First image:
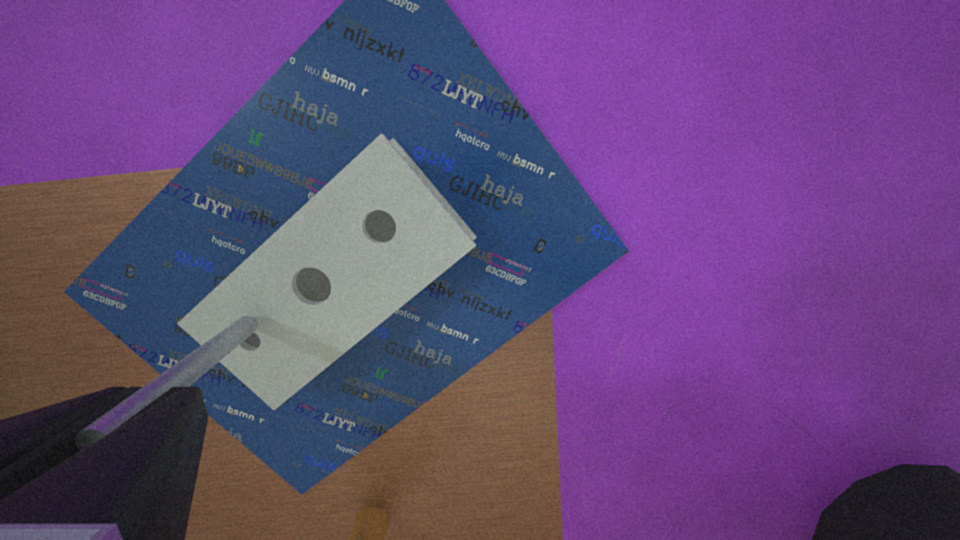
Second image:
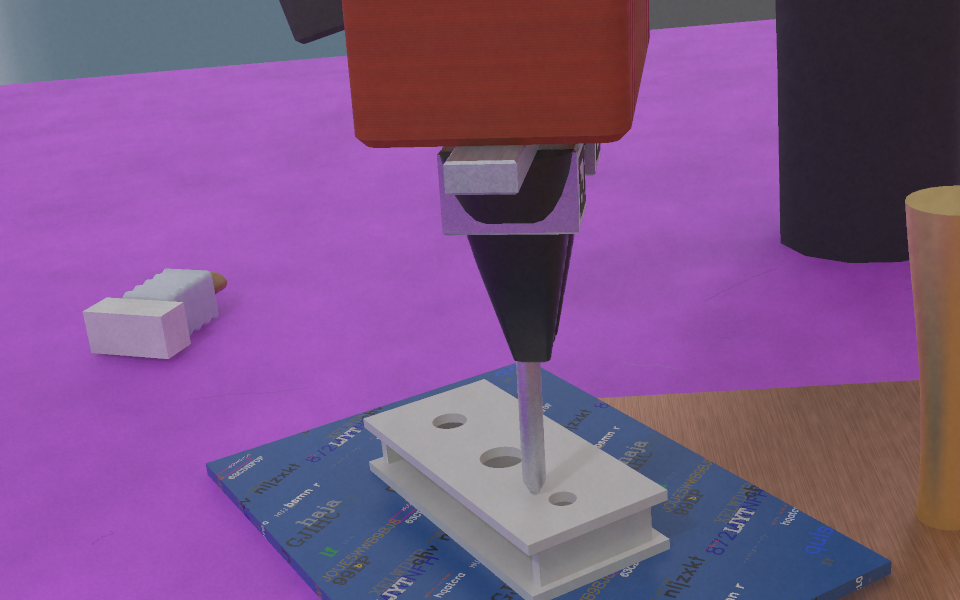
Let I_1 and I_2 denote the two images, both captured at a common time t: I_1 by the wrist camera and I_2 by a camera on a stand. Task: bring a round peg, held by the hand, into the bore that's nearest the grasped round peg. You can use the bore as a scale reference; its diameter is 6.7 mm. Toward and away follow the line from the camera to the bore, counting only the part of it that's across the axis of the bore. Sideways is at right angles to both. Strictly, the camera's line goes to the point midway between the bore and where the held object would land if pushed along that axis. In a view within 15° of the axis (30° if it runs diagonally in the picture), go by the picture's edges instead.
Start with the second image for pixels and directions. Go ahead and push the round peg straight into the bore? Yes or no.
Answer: No. Swing the round peg's tail end 3° closer to the camera, pivoting on its leading end. Shift the round peg 6 mm right and 4 mm closer to the camera. Then push it straight in.
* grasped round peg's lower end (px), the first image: (253, 320)
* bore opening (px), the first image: (249, 340)
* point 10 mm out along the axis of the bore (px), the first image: (226, 357)
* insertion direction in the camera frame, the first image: [0.00, -0.26, 0.97]
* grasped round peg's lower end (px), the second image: (534, 492)
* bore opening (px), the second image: (562, 498)
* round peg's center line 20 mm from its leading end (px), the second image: (530, 413)
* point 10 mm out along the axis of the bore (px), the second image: (559, 460)
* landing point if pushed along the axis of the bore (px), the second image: (535, 493)
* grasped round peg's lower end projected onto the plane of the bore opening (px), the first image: (254, 319)

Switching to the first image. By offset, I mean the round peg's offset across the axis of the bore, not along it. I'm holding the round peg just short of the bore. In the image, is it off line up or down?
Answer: up

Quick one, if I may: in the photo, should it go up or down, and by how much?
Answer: Down, 4 mm

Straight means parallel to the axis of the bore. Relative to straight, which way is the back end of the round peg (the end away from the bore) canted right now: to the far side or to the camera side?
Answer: Camera side
